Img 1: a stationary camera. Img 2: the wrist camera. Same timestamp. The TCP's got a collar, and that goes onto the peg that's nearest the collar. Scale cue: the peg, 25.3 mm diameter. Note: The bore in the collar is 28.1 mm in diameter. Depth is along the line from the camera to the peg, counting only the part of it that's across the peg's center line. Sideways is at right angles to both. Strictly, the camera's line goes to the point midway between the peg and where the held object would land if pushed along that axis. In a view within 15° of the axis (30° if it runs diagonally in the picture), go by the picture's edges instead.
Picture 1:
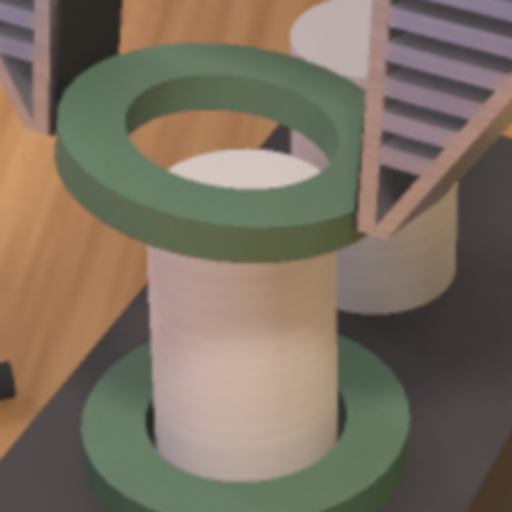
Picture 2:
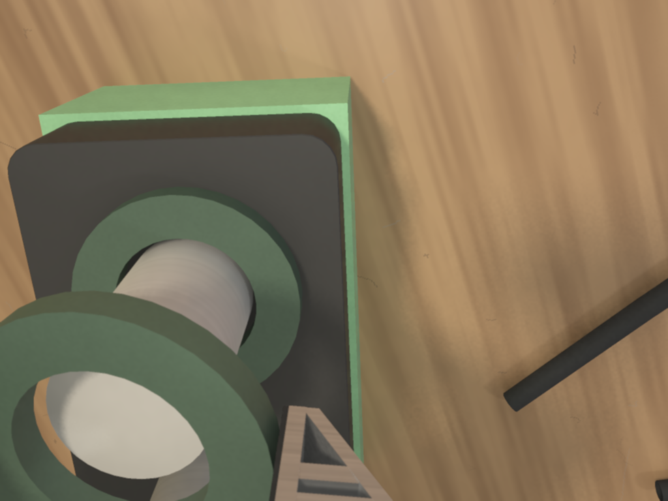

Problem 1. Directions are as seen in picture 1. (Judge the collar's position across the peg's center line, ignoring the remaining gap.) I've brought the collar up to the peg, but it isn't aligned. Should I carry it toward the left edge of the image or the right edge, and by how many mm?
The right edge, 1.6 mm
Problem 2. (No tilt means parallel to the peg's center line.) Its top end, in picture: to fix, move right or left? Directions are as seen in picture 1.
left
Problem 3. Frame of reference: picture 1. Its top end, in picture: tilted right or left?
right
